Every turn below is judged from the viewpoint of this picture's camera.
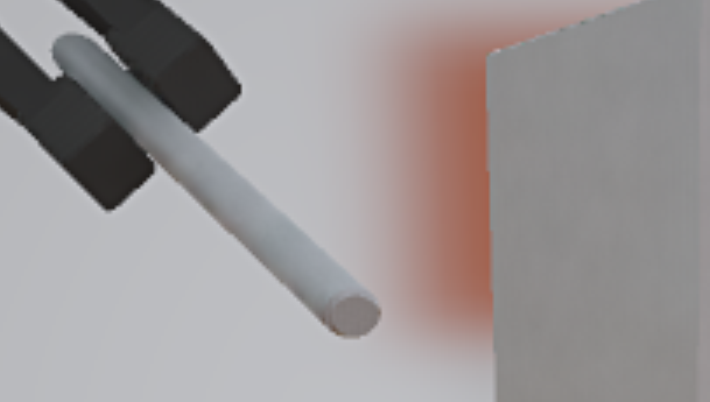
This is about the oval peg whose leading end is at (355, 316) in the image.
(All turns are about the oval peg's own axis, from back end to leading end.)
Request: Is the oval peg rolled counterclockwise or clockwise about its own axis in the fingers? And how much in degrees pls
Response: Counterclockwise, 17 degrees
